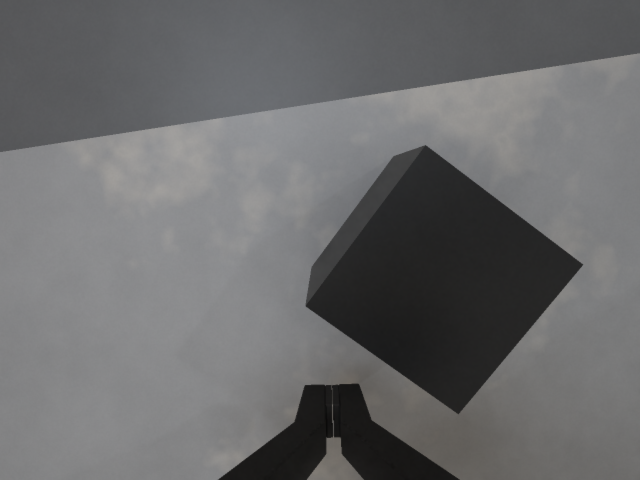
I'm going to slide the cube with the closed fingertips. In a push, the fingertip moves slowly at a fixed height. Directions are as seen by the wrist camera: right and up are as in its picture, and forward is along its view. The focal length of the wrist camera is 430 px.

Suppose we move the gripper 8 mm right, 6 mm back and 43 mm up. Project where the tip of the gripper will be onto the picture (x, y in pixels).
[354, 281]

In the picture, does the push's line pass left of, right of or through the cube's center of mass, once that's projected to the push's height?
Left of it

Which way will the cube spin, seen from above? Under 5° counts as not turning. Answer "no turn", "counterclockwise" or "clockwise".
clockwise

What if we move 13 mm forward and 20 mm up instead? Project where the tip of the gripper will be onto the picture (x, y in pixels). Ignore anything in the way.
[331, 334]

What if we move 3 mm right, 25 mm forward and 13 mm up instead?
[336, 346]
